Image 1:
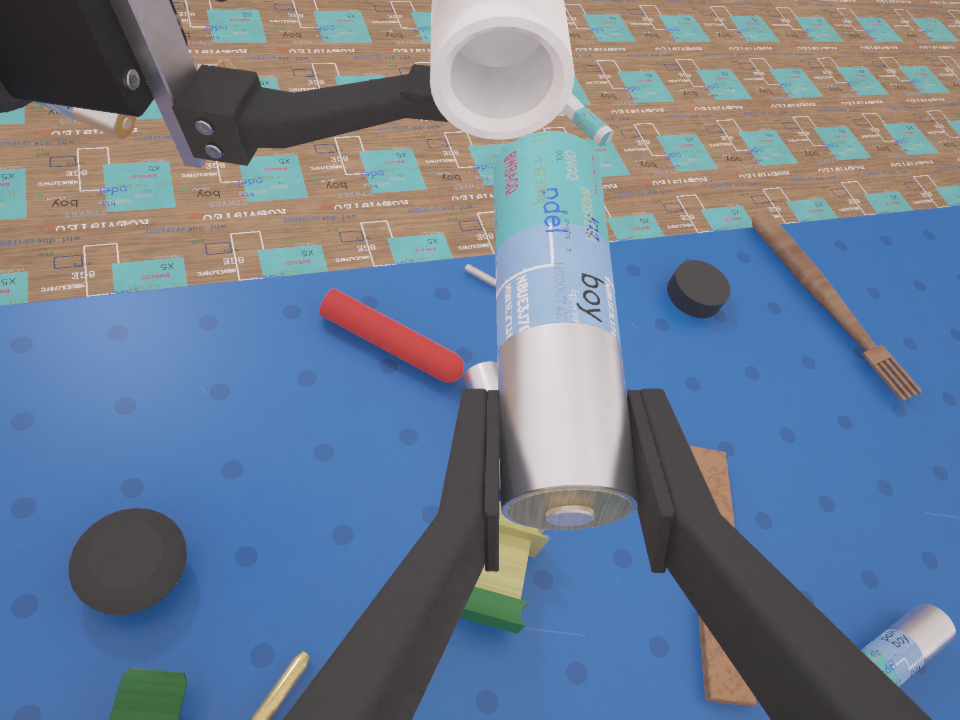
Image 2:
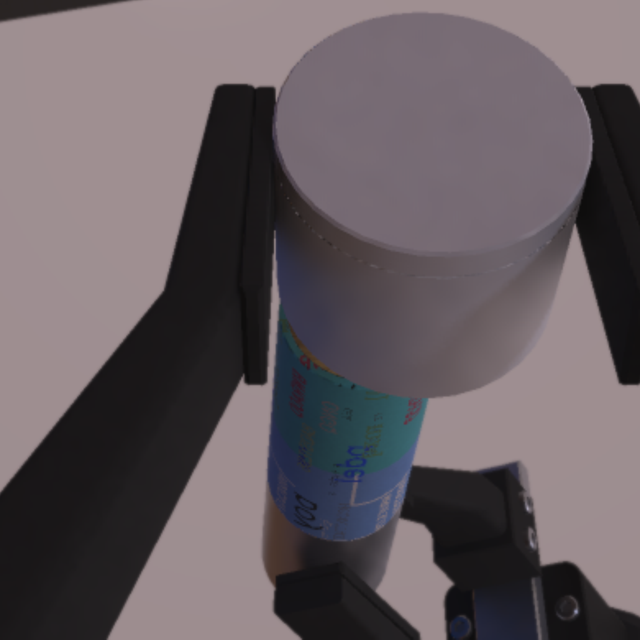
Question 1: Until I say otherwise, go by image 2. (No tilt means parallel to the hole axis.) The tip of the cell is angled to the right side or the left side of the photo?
It is angled to the right side.
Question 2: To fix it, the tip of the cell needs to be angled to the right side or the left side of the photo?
It needs to be angled to the left side.
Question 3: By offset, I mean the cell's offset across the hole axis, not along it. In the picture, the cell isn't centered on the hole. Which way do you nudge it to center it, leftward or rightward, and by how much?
Rightward, 5.6 mm
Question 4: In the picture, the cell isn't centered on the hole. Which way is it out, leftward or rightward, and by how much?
Leftward, 5.6 mm
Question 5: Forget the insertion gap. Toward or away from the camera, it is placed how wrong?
Too far away from the camera
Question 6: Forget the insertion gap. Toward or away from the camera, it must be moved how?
Toward the camera
